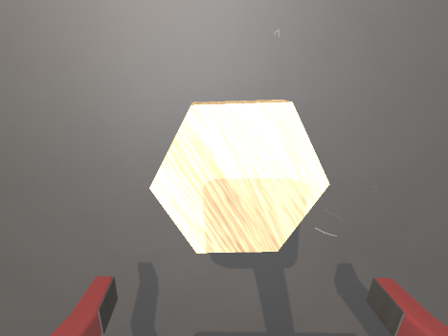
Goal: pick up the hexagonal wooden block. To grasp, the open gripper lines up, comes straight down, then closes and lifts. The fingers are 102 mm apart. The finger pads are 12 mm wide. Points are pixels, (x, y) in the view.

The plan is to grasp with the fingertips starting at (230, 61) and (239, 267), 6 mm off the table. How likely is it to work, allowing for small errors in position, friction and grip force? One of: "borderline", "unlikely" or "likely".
likely
